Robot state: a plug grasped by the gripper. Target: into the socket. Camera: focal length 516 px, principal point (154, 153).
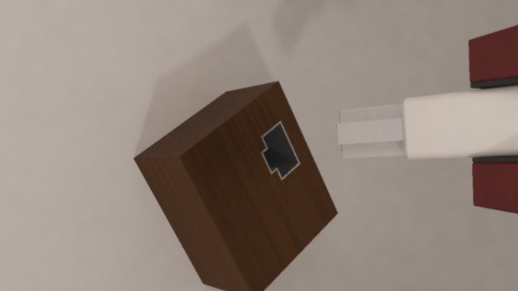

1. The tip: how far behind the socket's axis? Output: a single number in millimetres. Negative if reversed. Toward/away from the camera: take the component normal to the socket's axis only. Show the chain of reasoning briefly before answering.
Tip at (345, 134), socket at (281, 150)
Gap along the axis ≈ 12.9 mm
Pushed straight in, it lands at (304, 137)
Its miss has a component of 24.5 px away from the viewer
Scale that way ≈ 2.69 px/mm
Offset = 24.5 / 2.69 = 9.1 mm
Answer: 9.1
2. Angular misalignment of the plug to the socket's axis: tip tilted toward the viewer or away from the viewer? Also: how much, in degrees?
toward, 18°
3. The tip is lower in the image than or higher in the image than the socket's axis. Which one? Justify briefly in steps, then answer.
Tip at (345, 134), socket at (281, 150)
Gap along the axis ≈ 12.9 mm
Pushed straight in, it lands at (304, 137)
Its miss has a component of 12.0 px toward the top of the picture
Scale that way ≈ 3.8 px/mm
Offset = 12.0 / 3.8 = 3.2 mm
Answer: higher
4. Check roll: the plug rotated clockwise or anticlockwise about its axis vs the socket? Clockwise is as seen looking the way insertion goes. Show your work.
Across its tip, its midline runs from (343, 111) to (346, 158)
Matched to the socket, that would run from (339, 113) to (350, 154)
So it's rolled about 30° clockwise
Answer: clockwise
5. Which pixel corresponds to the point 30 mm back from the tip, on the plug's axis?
(488, 123)
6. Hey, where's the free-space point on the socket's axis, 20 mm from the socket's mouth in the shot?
(346, 147)
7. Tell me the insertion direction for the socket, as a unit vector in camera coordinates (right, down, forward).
[-0.53, 0.03, 0.85]
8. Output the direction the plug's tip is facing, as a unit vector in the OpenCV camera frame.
[-0.76, 0.05, 0.65]
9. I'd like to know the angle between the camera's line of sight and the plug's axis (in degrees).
70°
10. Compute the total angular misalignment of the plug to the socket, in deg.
18°
